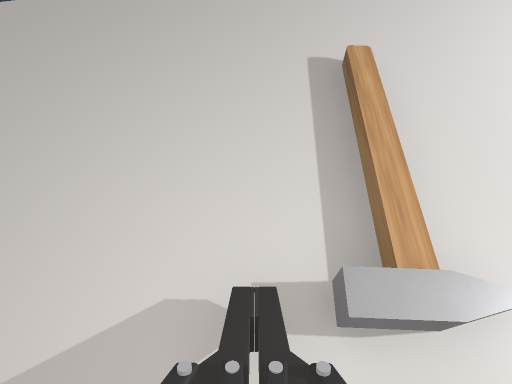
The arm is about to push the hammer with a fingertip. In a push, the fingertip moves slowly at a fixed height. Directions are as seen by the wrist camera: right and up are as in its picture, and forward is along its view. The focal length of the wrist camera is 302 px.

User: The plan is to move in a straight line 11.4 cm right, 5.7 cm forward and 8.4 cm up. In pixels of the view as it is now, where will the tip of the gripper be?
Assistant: (422, 149)

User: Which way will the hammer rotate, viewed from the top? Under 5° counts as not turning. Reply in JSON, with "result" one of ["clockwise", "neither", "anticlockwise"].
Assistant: {"result": "clockwise"}

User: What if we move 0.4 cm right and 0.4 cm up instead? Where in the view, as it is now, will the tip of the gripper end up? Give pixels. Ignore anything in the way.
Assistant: (262, 295)

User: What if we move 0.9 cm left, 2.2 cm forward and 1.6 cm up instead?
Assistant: (238, 260)

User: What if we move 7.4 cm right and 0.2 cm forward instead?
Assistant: (402, 301)

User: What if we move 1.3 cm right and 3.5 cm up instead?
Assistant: (279, 232)
